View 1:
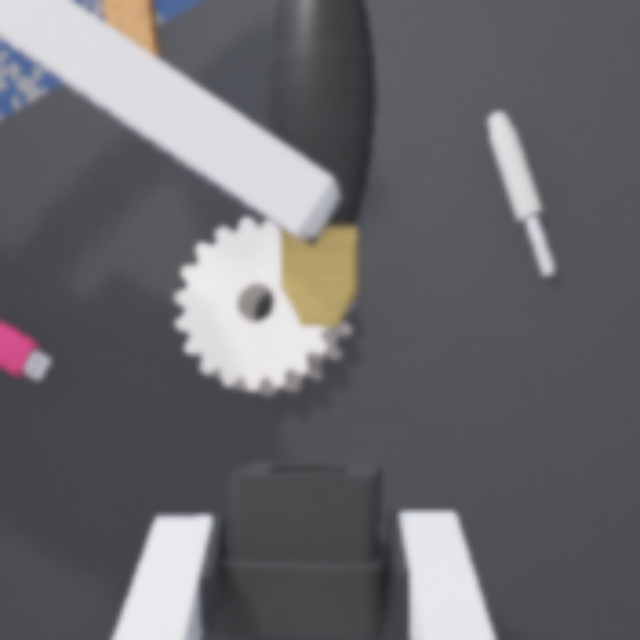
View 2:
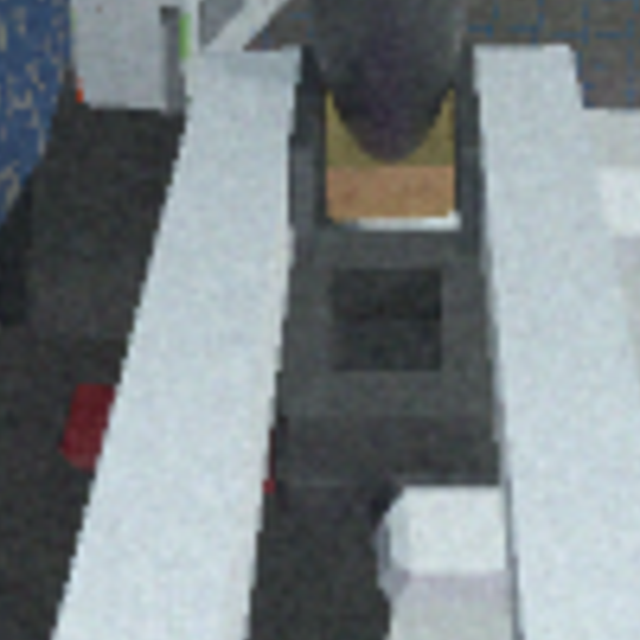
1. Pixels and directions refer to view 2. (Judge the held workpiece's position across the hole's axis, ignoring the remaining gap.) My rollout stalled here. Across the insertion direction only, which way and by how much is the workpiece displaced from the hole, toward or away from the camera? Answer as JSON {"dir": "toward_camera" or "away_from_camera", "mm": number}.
{"dir": "away_from_camera", "mm": 1.5}
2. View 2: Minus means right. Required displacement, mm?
1.0 mm
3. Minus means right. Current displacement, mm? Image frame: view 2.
-1.0 mm
